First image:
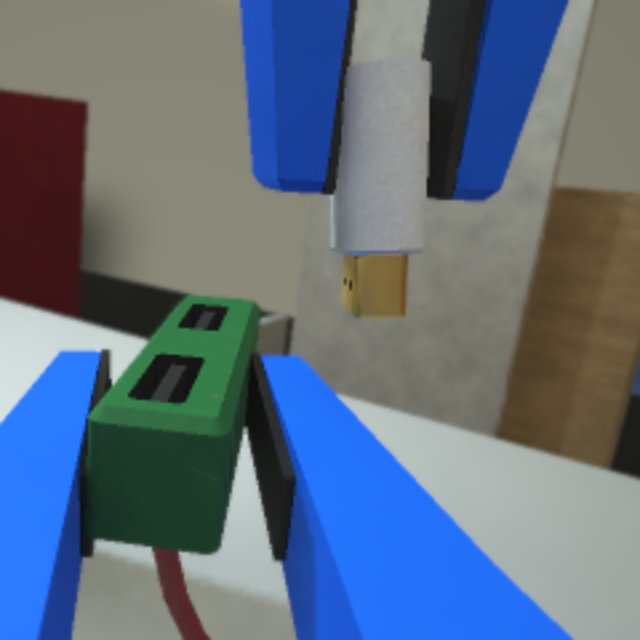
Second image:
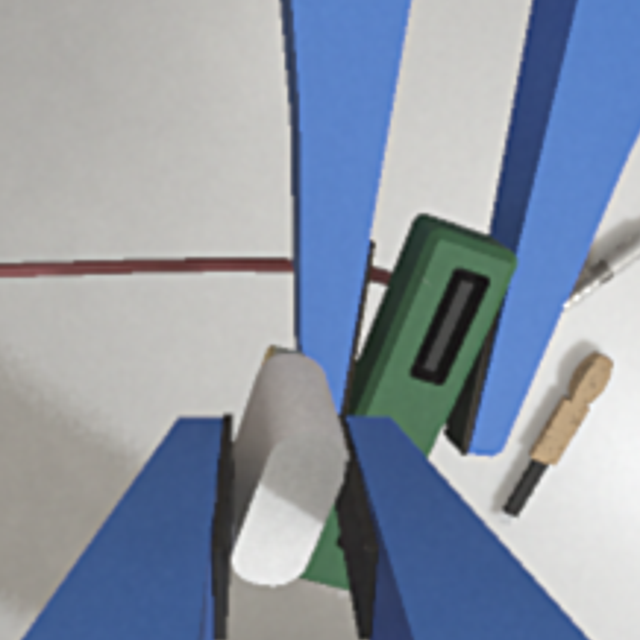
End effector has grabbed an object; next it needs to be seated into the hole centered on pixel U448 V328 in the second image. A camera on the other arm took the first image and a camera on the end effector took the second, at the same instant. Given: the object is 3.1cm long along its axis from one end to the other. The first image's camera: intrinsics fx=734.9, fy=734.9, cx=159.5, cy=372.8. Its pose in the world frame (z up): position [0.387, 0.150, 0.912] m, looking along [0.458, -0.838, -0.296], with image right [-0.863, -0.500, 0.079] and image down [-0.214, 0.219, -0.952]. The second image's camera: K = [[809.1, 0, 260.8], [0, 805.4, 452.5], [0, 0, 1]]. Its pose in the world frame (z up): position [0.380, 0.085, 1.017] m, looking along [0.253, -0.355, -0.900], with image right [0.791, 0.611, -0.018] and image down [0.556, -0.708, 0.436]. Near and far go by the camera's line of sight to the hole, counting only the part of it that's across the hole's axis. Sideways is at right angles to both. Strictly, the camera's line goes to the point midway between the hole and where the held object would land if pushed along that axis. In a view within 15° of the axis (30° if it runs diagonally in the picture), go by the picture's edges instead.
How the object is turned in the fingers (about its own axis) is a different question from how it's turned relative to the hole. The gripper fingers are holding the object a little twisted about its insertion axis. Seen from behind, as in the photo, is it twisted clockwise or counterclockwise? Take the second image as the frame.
Clockwise

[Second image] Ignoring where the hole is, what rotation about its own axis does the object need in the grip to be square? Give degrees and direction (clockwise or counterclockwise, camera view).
17° counterclockwise

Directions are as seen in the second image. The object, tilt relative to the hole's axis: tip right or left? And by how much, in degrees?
left, 1 degree

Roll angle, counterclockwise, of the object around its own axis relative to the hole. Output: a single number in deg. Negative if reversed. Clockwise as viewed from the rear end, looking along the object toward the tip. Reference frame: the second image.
1

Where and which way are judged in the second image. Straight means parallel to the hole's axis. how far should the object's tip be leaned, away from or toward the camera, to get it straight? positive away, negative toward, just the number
+8°

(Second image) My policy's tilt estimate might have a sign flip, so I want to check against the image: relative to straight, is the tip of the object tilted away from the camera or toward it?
The tip is tilted toward the camera.

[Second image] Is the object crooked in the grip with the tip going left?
yes
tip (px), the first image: (371, 309)
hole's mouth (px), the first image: (169, 376)
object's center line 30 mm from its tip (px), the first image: (376, 89)
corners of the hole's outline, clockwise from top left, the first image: (157, 353), (206, 357), (184, 404), (125, 398)
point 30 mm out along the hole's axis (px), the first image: (184, 128)
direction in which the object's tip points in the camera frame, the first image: [0.03, 0.98, 0.19]
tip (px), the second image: (269, 401)
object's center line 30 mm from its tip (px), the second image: (287, 508)
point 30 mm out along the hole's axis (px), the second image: (496, 395)
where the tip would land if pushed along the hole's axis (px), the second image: (268, 385)
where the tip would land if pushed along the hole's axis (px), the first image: (364, 357)
